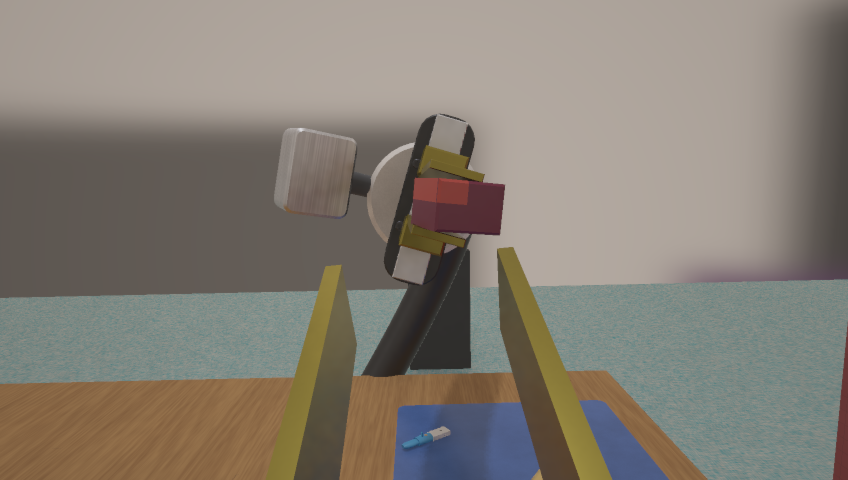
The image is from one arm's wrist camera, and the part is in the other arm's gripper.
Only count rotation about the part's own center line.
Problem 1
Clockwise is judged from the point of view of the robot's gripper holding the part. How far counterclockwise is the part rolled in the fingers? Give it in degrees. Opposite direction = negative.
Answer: -10.6
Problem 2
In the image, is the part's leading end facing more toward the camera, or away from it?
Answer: toward
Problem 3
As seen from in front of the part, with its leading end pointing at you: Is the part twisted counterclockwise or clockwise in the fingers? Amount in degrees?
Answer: counterclockwise, 10.6°
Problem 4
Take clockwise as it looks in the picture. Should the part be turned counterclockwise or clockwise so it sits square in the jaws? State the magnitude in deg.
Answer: clockwise, 10.6°
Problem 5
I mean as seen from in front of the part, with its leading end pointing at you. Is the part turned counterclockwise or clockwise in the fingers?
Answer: counterclockwise
